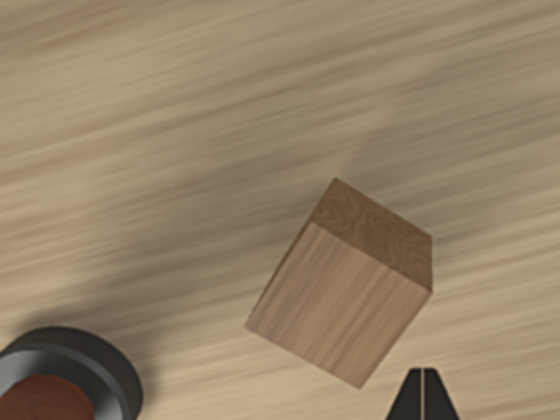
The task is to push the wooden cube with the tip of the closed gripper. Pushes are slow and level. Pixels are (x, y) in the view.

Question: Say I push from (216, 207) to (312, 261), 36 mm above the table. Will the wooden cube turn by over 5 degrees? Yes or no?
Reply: No
